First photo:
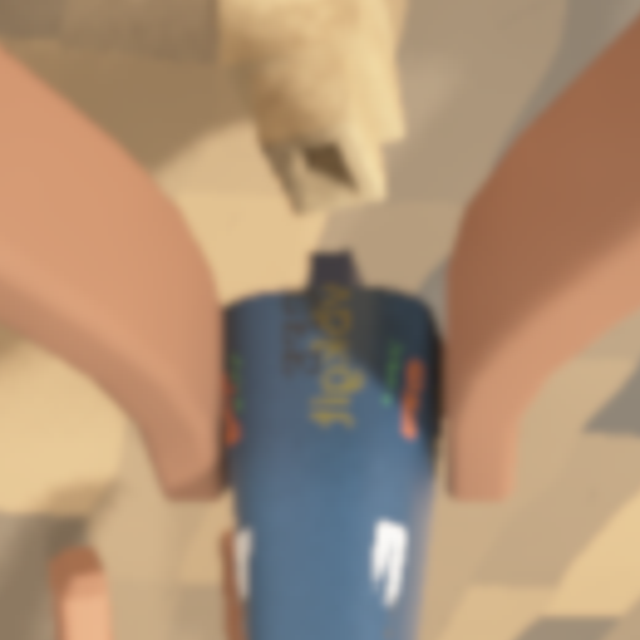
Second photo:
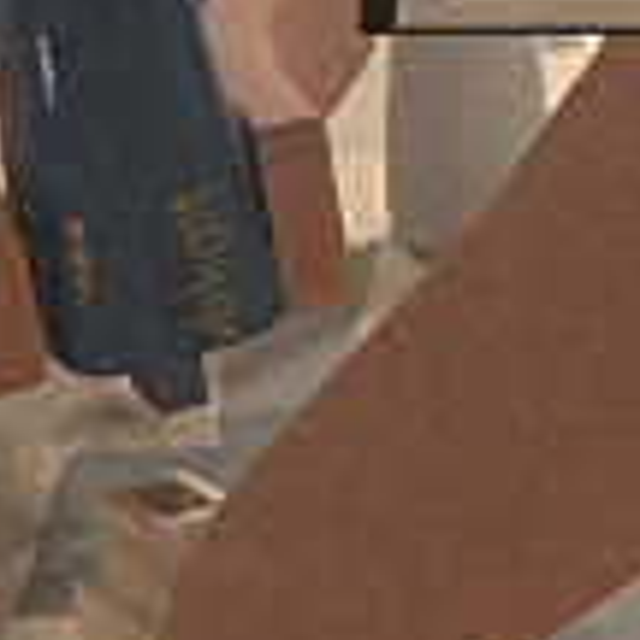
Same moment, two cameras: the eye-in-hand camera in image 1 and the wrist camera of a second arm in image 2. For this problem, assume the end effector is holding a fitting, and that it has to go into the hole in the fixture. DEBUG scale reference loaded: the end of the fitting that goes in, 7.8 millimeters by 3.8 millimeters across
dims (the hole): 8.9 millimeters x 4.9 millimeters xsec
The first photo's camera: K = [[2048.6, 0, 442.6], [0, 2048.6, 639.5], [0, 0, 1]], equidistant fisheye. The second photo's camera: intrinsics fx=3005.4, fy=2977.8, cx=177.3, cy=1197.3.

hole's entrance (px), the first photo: [323, 174]
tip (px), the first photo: [338, 269]
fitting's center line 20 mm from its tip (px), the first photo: [333, 488]
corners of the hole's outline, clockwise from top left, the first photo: [282, 153], [337, 140], [362, 195], [309, 206]
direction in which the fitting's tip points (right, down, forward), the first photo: [0.00, -0.96, 0.27]
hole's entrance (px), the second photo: [171, 498]
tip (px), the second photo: [169, 395]
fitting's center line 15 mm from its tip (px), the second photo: [131, 209]
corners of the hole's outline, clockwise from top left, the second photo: [122, 491], [177, 478], [221, 505], [164, 519]
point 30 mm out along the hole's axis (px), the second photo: [128, 111]
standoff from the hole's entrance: 8.8 mm
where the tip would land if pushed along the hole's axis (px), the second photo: [181, 503]
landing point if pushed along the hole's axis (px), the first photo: [329, 185]
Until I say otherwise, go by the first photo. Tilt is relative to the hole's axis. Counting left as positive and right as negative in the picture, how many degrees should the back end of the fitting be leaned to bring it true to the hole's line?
-6°
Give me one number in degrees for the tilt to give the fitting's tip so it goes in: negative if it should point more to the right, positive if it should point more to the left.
+6°
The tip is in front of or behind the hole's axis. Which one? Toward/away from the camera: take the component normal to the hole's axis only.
behind
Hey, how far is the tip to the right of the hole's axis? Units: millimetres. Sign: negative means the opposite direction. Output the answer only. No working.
0.5
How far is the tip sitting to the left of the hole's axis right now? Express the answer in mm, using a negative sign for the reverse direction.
-0.5
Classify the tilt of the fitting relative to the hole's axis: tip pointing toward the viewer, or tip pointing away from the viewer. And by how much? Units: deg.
5 degrees toward
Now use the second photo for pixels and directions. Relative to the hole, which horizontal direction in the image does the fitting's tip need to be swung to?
Left
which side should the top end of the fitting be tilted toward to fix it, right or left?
right
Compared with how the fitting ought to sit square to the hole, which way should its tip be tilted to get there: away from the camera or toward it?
Toward it
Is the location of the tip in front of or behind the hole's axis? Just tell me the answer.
in front
